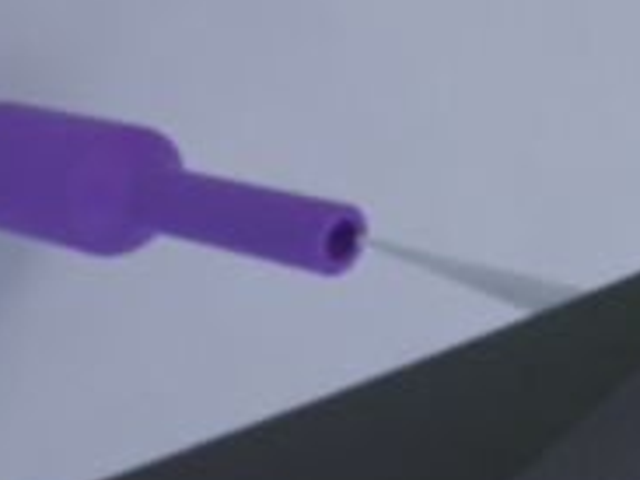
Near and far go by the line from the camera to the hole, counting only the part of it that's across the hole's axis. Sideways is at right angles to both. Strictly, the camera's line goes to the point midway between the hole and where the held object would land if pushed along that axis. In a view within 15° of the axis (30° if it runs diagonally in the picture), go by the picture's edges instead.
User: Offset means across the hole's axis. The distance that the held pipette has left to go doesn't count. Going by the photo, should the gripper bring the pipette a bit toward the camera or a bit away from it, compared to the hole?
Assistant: A bit away from the camera, 3.0 mm.
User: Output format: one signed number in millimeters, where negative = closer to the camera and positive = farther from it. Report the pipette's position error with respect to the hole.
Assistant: -3.0
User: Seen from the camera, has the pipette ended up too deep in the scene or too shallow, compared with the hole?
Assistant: Too shallow
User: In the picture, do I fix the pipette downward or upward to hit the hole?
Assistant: Fix it downward in the picture.
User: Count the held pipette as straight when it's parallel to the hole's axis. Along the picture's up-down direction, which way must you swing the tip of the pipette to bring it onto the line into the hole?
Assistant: Downward
